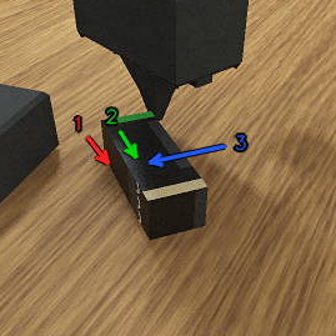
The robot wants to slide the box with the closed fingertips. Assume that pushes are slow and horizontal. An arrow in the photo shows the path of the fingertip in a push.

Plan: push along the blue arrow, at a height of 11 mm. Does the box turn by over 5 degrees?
Yes.

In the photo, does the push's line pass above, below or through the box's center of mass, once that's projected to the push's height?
Above it

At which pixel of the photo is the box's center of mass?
(150, 170)

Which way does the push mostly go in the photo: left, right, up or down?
left

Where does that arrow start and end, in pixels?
From (223, 146) to (150, 162)
